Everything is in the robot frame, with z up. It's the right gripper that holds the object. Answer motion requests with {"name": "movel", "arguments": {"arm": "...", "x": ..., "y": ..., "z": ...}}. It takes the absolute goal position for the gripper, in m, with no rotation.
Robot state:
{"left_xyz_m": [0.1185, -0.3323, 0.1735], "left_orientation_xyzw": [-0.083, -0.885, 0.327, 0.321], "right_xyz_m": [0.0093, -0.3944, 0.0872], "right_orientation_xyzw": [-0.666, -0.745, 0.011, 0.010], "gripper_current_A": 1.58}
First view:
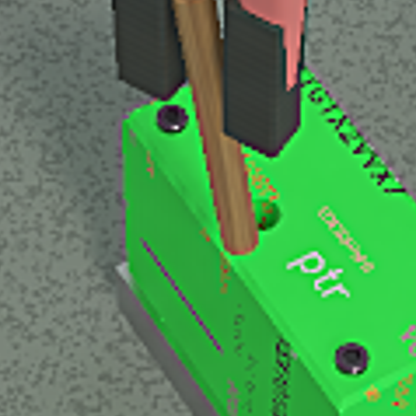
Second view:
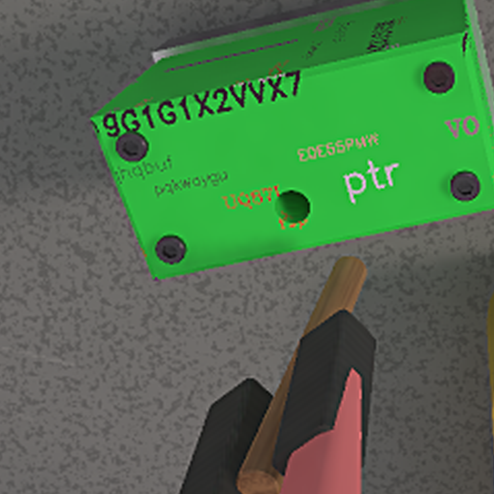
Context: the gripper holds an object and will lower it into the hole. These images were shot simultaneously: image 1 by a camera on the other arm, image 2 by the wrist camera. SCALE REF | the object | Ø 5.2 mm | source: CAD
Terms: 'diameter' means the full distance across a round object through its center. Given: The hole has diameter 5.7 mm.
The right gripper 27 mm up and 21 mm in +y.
{"name": "movel", "arguments": {"arm": "right", "x": 0.0093, "y": -0.3734, "z": 0.1142}}
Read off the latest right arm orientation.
[-0.666, -0.745, 0.011, 0.010]
